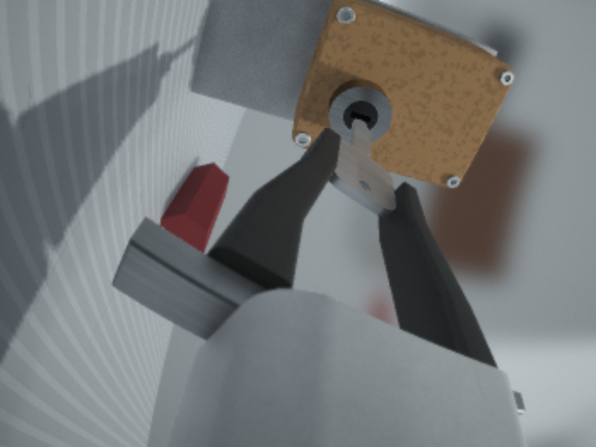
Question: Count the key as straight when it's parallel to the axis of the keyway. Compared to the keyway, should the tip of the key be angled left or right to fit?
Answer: Left.
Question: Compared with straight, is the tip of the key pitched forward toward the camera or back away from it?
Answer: The tip is pitched back away from the camera.
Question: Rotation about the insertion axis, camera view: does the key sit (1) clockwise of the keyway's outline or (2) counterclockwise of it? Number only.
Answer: 1
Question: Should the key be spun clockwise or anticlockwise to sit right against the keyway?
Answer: anticlockwise
